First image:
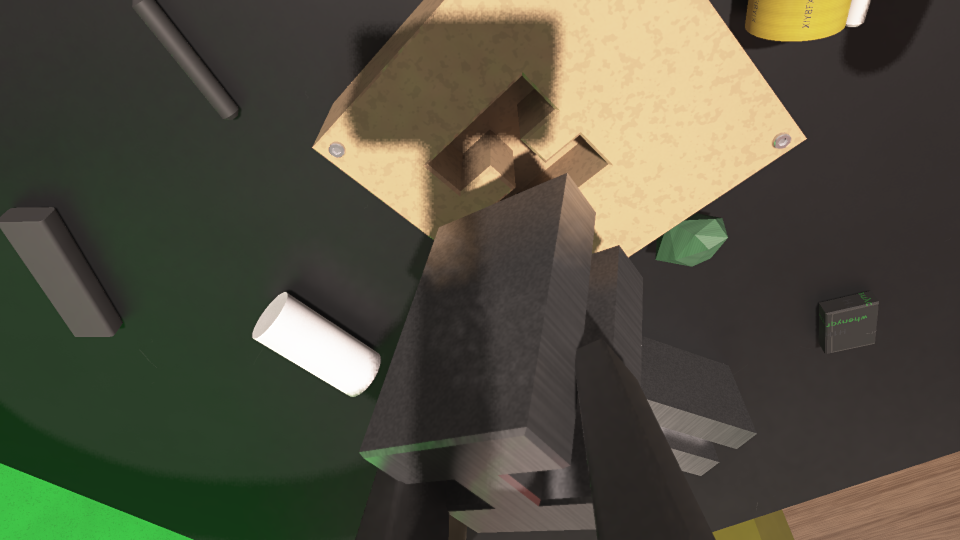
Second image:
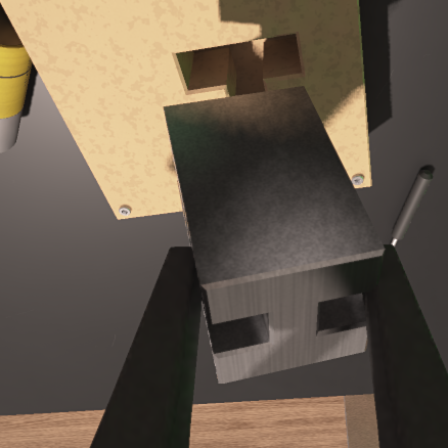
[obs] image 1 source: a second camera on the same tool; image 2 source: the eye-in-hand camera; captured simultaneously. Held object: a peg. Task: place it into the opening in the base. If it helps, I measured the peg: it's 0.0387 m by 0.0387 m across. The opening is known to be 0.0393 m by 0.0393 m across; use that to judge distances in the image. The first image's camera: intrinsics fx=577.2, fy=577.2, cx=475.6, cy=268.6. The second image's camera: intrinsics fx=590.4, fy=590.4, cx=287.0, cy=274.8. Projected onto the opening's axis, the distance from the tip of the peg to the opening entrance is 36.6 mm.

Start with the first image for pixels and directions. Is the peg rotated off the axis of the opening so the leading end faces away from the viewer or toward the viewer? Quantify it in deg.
toward, 7 degrees
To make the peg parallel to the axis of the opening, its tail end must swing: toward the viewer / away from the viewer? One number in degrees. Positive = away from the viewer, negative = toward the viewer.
-7
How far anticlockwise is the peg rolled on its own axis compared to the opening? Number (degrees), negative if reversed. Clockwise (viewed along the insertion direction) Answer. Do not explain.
-9
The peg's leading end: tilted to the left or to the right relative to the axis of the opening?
right
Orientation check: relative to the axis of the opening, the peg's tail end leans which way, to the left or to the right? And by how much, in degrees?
left, 12 degrees
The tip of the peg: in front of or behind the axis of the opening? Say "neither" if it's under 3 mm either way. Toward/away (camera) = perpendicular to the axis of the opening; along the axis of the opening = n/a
behind
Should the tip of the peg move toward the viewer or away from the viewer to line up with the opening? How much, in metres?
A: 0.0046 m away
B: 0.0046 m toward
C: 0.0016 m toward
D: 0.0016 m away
B
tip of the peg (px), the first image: [540, 250]
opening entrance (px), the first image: [518, 165]
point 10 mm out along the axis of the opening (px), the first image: [519, 183]
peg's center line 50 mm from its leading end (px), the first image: [509, 422]
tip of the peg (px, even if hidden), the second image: [238, 151]
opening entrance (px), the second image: [247, 98]
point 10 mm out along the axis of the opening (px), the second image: [247, 115]
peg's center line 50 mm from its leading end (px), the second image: [279, 277]
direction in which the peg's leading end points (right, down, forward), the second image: [-0.25, -0.74, 0.62]
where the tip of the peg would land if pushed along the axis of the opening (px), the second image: [243, 82]
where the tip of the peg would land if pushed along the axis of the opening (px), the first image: [532, 177]
